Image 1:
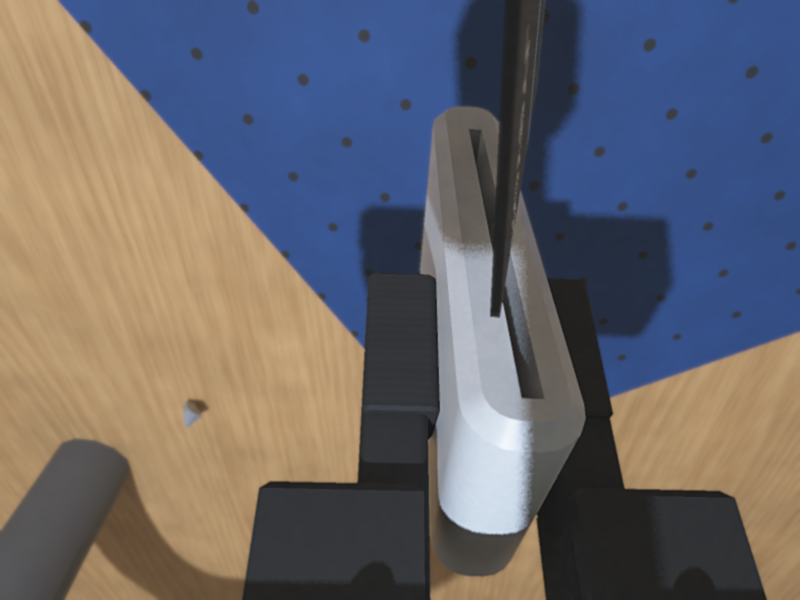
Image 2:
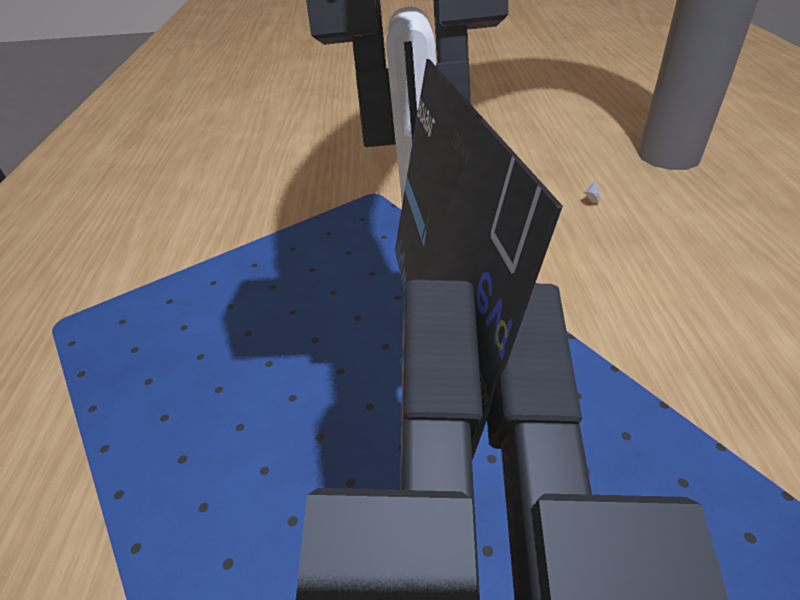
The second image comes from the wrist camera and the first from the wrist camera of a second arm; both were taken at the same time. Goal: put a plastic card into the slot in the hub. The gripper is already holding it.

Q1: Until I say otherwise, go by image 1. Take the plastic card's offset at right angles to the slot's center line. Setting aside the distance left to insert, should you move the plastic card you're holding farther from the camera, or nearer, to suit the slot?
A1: Nearer
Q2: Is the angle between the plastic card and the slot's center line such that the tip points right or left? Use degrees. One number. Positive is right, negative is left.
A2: 7
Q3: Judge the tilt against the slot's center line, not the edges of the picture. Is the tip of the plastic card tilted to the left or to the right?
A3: The tip is tilted to the right.
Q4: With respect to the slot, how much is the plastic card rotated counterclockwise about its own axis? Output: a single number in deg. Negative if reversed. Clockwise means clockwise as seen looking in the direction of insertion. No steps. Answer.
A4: -14
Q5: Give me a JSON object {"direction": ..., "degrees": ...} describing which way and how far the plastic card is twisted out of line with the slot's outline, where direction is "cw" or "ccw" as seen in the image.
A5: {"direction": "cw", "degrees": 14}
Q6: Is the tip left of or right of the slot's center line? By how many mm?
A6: right, 1.5 mm
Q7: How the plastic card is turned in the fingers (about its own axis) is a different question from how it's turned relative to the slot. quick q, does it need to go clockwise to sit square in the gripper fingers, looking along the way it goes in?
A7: no
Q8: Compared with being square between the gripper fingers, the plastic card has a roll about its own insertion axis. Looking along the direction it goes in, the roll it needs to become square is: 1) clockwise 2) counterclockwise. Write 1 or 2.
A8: 2
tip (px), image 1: (520, 167)
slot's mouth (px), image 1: (495, 225)
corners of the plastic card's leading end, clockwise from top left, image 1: (531, 86), (536, 86), (501, 308), (491, 307)
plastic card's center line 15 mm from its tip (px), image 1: (531, 39)
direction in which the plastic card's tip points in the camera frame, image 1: [0.09, 0.72, 0.69]
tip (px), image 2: (410, 164)
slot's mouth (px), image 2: (416, 148)
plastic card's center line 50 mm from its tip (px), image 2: (446, 255)
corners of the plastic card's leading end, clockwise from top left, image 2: (425, 64), (428, 64), (398, 245), (395, 245)
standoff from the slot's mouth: 7.9 mm
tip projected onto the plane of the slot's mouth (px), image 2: (409, 154)
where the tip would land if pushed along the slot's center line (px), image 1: (508, 218)
